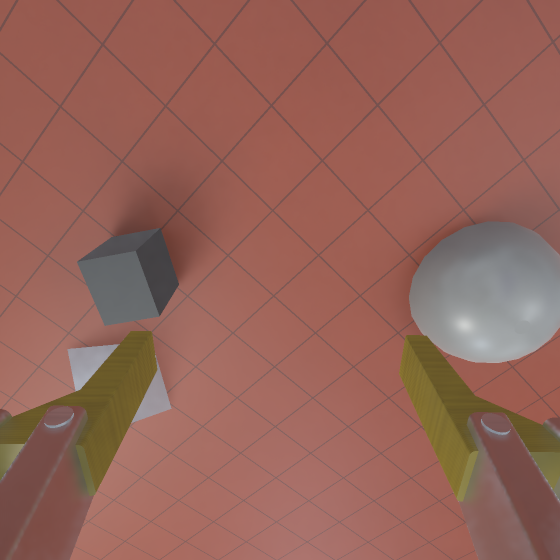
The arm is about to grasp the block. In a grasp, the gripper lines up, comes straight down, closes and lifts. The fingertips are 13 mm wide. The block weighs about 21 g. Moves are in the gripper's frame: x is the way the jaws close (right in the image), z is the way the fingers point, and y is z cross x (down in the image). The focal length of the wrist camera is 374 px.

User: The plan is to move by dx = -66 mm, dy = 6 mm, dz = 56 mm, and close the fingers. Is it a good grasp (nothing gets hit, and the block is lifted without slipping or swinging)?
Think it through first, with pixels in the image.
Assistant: Open fingertips: (38, 282) and (199, 285)
Their height above the table: 29 mm
Way in: clear.
The fingers overlap it by 3 mm from their tips.
Width at the pads: 26 mm
Once gripped, the pads press on it about 5° from head-on.
Weight: about 21 g
Center of mass: (134, 274), 1 mm horizontally from the middle of where it's gripped
The pads can hold that.
Answer: Yes.

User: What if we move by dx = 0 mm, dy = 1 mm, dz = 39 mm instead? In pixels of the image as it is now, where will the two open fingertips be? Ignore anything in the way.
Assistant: (188, 292) and (369, 294)

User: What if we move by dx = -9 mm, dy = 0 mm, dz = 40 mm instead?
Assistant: (165, 287) and (345, 290)

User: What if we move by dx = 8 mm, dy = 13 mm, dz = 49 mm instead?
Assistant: (215, 309) and (380, 311)

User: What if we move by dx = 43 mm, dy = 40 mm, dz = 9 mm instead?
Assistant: (306, 437) and (505, 440)
